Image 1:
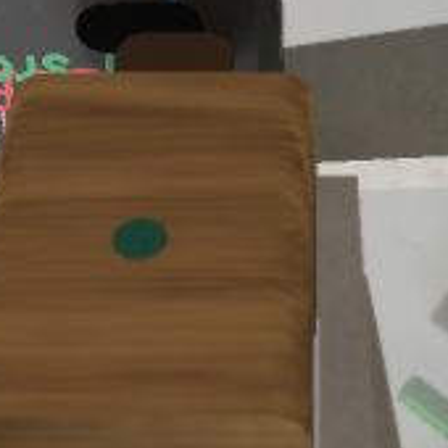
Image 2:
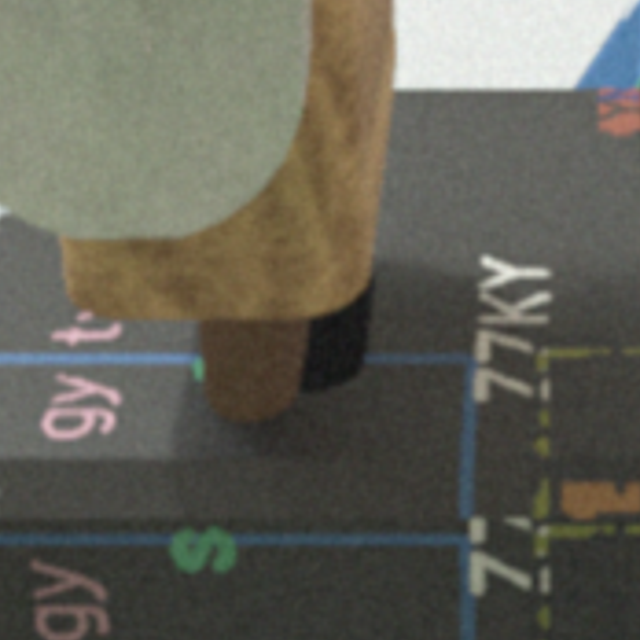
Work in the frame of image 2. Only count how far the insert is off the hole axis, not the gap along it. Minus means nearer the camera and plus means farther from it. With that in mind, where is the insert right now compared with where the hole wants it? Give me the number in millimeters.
-2.6 mm

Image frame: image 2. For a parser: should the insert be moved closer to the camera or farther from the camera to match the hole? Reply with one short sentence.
It should be moved farther from the camera.

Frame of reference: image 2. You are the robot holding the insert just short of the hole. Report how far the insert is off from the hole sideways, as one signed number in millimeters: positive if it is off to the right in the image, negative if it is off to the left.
-2.7 mm

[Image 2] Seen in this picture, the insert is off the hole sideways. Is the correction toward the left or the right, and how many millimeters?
Toward the right, 2.7 mm

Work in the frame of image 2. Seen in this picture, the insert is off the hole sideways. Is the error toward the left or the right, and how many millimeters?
Toward the left, 2.7 mm
